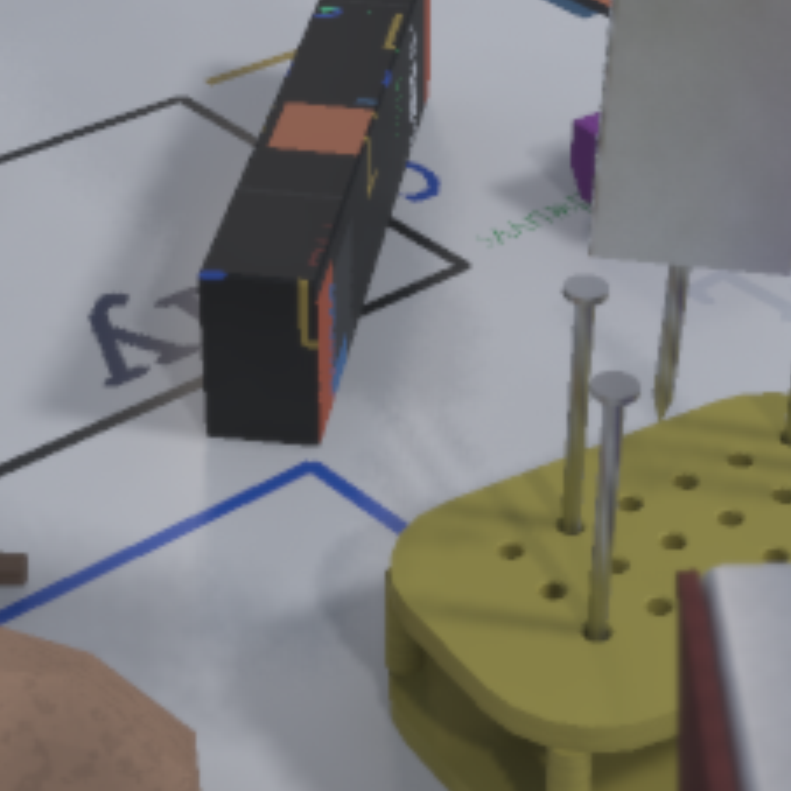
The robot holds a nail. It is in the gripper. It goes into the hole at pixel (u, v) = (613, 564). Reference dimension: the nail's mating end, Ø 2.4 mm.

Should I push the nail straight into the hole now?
No. Swing the nail's rear end 3 degrees away from the viewer, pivoting on its bottom. Shift the nail 4.0 mm to the left and 1.3 mm toward the viewer. Then guide it straight in.
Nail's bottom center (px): (660, 421)
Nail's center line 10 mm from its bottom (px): (669, 351)
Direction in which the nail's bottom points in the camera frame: [-0.10, 0.78, 0.61]
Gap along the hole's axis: 20.7 mm
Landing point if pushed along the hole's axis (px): (647, 560)
